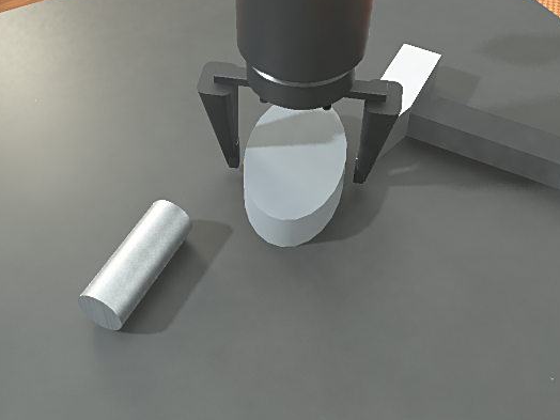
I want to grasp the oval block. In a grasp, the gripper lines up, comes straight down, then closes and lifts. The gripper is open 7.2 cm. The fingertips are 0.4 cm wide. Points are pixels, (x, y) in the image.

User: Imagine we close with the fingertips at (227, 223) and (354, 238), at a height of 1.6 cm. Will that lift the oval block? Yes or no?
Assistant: No
